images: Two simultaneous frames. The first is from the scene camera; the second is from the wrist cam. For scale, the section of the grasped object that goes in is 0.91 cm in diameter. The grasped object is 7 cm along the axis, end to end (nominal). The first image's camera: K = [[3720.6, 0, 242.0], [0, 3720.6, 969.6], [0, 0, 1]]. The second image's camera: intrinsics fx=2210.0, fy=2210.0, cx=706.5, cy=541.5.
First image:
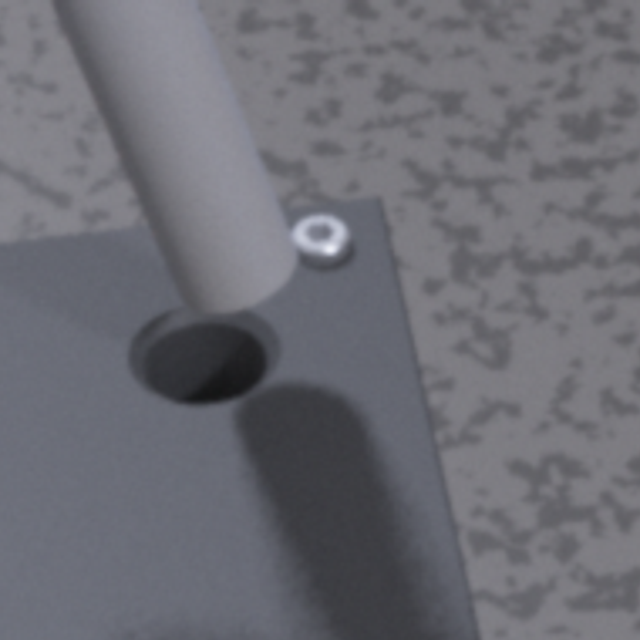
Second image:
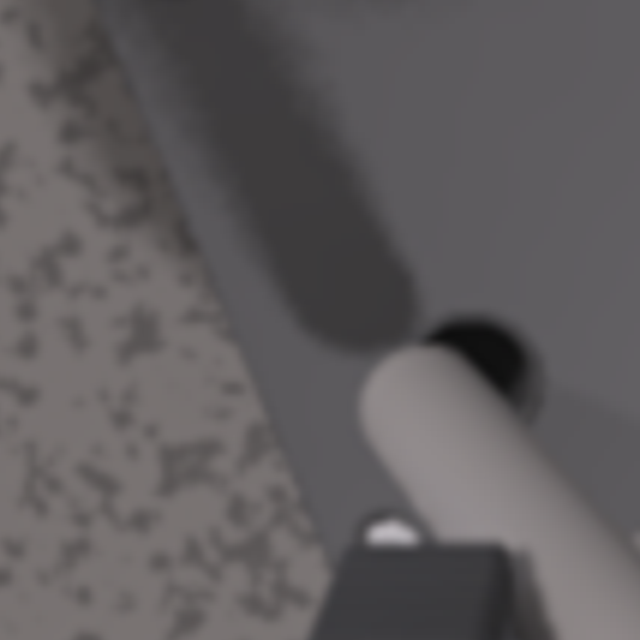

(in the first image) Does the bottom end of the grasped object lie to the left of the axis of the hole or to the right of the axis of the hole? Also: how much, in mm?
3.0 mm right
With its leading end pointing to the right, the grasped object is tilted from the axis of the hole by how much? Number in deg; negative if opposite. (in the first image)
15
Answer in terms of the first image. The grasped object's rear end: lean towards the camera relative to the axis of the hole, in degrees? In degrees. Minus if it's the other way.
-4
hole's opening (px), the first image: (204, 353)
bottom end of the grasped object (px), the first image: (238, 271)
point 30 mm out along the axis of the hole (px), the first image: (175, 19)
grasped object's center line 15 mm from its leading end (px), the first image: (168, 106)
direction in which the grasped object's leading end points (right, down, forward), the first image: [0.33, 0.64, 0.70]
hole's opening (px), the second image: (470, 382)
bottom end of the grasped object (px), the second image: (422, 407)
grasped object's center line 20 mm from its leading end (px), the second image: (499, 500)
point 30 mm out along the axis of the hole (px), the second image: (466, 529)
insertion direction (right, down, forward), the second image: [-0.09, -0.38, 0.92]
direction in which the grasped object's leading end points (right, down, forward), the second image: [-0.36, -0.35, 0.86]
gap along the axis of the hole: 9.1 mm
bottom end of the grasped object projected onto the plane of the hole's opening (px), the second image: (426, 368)
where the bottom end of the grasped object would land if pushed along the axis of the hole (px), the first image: (245, 367)
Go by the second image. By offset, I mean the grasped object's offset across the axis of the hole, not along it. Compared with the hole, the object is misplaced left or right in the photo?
Left
